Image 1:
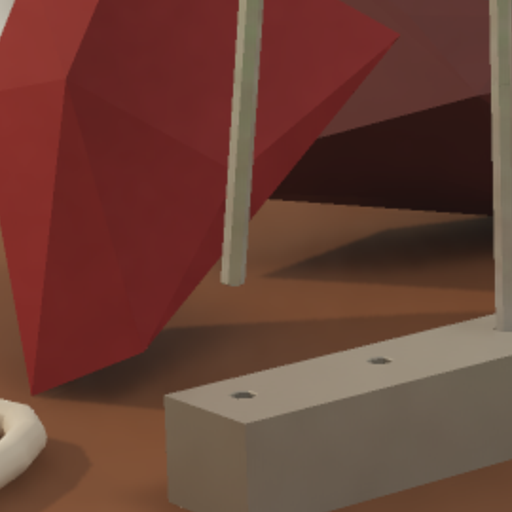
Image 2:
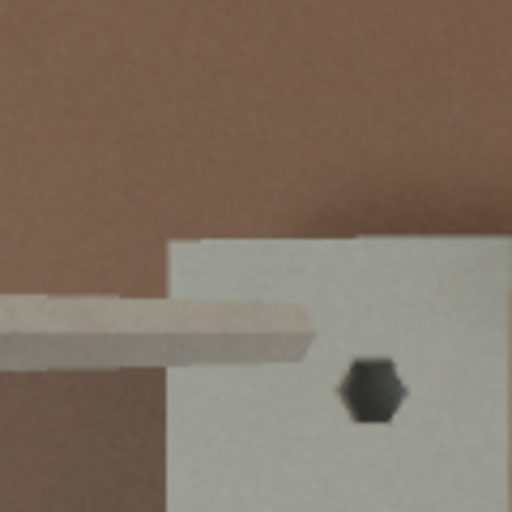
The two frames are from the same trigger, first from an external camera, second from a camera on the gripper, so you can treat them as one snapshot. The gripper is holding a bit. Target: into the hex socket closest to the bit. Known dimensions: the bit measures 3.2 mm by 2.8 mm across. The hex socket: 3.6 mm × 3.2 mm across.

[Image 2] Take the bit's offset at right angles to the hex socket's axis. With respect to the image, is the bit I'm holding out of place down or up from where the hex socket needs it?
up
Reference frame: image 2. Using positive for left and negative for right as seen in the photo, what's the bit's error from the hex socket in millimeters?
+0.8 mm
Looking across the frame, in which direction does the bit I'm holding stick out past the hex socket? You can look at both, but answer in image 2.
To the left.
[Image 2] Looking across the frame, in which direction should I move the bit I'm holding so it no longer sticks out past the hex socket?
To the right.
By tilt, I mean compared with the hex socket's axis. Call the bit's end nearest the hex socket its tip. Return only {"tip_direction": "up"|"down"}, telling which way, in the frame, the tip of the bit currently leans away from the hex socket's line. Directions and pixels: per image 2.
{"tip_direction": "up"}
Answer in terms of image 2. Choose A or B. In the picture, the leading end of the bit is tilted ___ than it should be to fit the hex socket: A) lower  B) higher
B
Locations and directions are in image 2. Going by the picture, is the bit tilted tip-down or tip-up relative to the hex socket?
tip-up
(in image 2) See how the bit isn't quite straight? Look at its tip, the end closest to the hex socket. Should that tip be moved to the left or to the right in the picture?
Left
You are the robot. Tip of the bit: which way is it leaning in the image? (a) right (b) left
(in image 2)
a
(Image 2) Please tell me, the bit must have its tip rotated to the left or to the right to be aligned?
To the left.
